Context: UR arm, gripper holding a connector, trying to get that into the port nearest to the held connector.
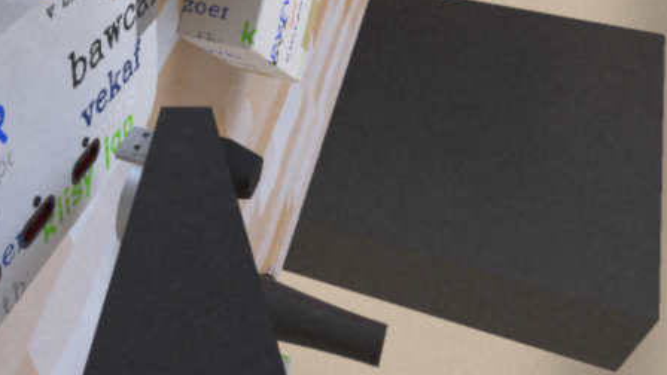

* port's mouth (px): (86, 160)
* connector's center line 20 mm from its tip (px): (230, 171)
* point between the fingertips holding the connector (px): (186, 147)
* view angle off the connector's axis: 69.0°
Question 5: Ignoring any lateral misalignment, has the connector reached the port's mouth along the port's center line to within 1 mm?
no
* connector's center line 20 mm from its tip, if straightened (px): (230, 170)
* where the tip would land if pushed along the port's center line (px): (90, 132)
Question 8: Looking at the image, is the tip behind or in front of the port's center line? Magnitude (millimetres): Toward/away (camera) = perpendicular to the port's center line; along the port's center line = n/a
in front, 1.7 mm
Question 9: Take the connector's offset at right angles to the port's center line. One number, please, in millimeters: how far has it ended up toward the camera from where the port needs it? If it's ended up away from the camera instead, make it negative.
+1.7 mm
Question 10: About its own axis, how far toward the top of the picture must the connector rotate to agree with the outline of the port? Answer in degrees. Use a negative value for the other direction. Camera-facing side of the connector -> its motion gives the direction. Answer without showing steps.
0.0
